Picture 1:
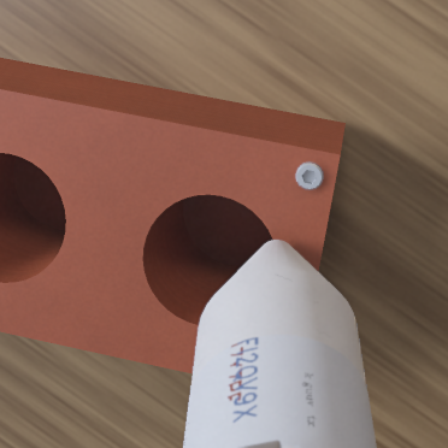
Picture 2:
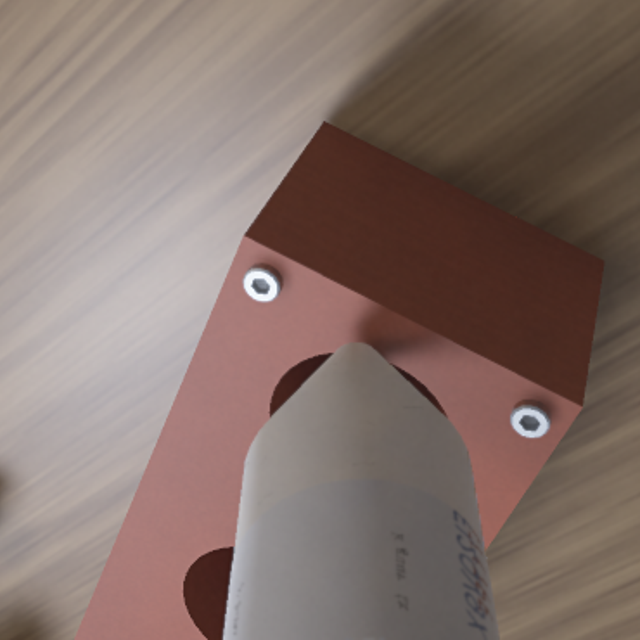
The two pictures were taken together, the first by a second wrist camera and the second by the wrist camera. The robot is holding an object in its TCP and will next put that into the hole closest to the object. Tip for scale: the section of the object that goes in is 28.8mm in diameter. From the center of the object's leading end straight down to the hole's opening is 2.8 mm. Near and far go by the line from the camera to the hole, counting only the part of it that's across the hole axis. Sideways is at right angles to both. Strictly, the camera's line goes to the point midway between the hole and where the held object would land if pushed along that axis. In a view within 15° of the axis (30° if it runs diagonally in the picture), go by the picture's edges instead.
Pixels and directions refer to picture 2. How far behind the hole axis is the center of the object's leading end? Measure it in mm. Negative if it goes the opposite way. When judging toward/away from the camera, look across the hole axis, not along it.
-14.5
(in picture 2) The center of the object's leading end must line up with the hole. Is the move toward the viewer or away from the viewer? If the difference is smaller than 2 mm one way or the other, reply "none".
away
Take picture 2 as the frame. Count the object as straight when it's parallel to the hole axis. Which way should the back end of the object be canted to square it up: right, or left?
It should be canted left.
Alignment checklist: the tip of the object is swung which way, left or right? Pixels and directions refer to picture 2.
left
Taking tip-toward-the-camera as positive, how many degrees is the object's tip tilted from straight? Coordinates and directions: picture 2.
-9 degrees
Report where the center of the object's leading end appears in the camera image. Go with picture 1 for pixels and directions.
(276, 254)
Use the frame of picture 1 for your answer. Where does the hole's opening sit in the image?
(209, 261)
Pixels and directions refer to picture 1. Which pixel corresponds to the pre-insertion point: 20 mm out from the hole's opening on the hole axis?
(189, 296)
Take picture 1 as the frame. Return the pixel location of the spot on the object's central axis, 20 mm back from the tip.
(277, 315)
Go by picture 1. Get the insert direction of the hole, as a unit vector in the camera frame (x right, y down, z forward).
[0.10, -0.12, 0.99]
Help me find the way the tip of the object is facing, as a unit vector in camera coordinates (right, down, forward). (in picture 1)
[-0.02, -0.37, 0.93]
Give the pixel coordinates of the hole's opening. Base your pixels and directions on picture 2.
(360, 431)
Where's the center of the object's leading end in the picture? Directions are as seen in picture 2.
(355, 363)
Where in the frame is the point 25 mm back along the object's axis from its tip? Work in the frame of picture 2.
(357, 475)
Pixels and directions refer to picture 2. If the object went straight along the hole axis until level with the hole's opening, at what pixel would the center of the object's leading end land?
(360, 351)
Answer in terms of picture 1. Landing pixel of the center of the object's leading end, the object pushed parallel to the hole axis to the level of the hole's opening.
(278, 250)
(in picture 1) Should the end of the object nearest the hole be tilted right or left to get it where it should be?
right
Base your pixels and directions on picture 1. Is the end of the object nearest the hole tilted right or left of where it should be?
left
